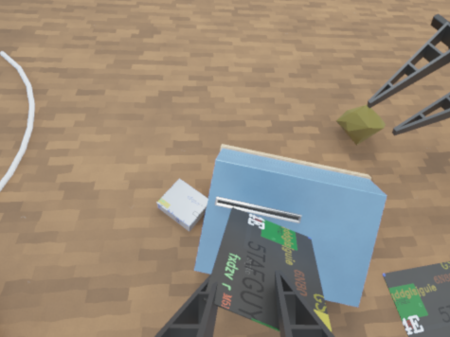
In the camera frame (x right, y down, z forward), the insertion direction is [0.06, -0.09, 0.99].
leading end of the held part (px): [271, 222]
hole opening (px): [258, 210]
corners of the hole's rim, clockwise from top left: [218, 200], [298, 217], [298, 221], [217, 203]
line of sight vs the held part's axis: 26°
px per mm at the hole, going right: 1.5
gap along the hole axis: 10.2 mm
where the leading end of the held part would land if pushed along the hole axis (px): [270, 215]
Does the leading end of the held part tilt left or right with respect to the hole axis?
right
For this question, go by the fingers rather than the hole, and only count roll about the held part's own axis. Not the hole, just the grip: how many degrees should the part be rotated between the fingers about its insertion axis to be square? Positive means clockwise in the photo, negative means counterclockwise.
-21°
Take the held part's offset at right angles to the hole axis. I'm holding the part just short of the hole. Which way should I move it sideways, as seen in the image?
Left.
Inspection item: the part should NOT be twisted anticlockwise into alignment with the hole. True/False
False
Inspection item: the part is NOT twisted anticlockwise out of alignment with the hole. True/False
True
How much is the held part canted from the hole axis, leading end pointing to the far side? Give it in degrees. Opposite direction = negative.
-1
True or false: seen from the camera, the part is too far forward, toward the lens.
False
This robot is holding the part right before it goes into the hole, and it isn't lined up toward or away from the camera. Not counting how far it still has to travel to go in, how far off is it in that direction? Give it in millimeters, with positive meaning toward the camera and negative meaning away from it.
-3.6 mm
